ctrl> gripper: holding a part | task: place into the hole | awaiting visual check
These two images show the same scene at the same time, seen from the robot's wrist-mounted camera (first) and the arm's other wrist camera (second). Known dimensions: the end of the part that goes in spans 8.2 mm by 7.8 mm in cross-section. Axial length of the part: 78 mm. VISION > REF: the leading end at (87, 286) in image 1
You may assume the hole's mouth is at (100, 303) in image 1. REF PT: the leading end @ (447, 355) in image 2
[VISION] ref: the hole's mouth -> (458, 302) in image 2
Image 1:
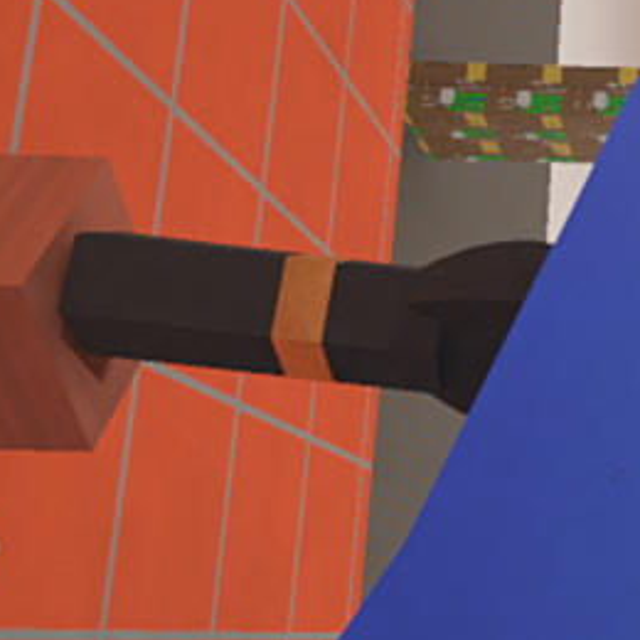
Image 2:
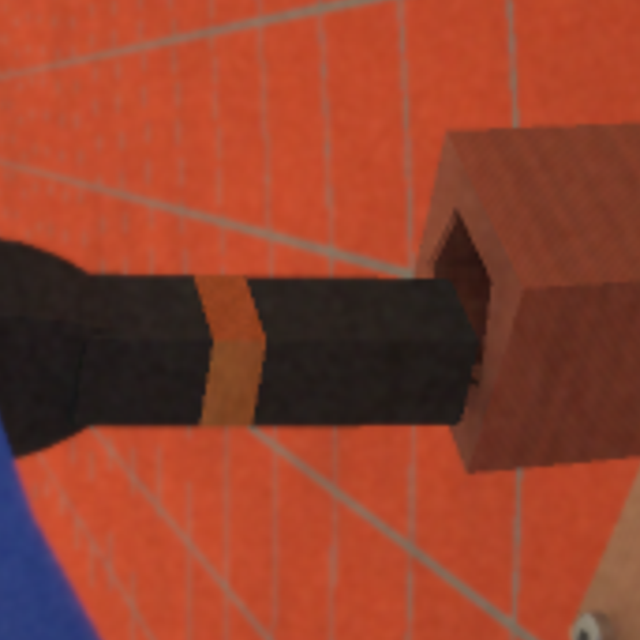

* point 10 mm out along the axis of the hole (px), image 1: (255, 307)
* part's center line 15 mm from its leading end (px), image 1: (330, 314)
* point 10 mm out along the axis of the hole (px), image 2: (291, 313)
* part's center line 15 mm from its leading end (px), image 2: (199, 355)
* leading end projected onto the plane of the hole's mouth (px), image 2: (456, 354)
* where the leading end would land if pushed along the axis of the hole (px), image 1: (78, 285)

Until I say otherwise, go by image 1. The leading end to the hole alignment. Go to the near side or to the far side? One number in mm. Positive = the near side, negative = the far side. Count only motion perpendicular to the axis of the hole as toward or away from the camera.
-2.8

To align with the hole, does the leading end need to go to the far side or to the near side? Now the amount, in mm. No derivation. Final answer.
2.8 mm to the far side

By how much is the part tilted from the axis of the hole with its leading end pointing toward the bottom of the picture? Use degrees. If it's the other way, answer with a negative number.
-5

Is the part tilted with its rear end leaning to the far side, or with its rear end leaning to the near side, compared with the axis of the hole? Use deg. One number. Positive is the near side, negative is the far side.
-3

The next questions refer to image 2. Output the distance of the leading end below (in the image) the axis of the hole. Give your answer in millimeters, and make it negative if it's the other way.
2.9

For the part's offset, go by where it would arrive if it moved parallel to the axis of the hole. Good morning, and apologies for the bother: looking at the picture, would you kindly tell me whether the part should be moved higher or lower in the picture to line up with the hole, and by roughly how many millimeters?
Higher, by 2.9 mm
